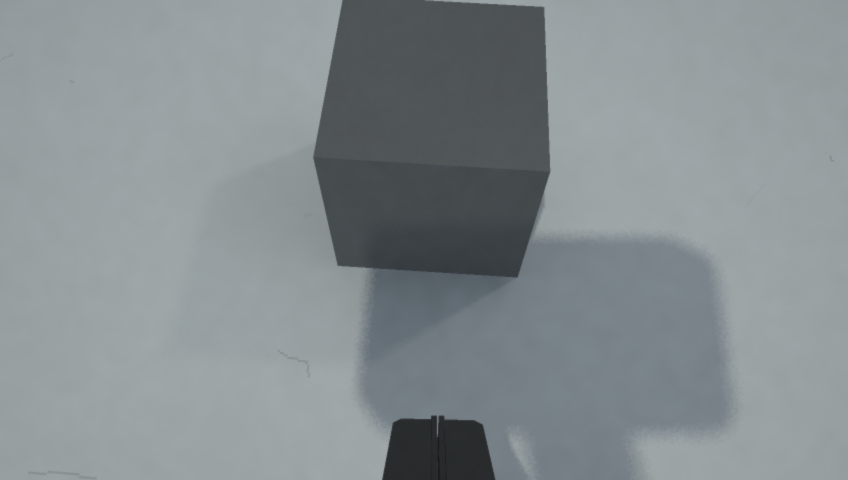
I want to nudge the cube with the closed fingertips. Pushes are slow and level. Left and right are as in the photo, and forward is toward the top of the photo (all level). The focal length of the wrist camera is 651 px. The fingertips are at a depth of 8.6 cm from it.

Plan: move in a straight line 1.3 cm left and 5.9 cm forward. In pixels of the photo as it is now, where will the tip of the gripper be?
(361, 96)

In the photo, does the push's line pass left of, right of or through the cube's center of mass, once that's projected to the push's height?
Left of it

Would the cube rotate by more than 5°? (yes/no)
yes
